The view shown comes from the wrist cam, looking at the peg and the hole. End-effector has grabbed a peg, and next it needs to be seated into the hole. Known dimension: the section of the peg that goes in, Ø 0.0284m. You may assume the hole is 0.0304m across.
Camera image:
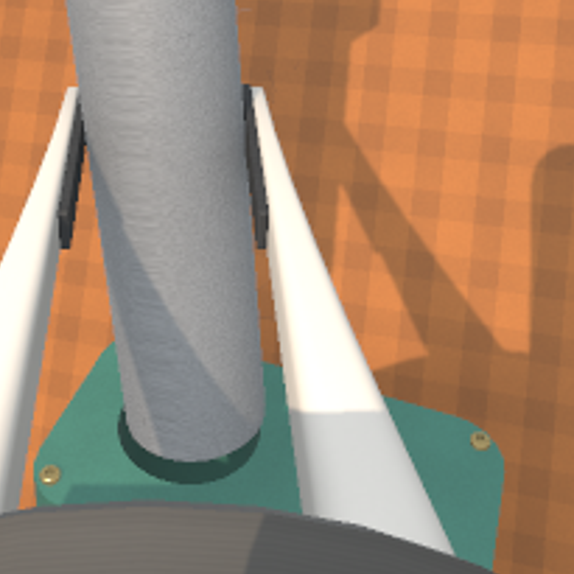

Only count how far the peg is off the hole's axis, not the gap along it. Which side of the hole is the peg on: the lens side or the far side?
the lens side

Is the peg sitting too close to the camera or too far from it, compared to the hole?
Too close

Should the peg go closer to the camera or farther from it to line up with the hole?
Farther

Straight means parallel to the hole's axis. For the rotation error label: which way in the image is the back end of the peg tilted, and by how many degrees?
Left, 5.5°

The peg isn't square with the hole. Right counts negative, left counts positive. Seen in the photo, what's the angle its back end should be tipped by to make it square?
-5.5°

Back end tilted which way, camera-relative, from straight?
Away from the camera.

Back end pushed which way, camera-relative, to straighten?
Toward the camera.

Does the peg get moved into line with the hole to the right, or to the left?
left
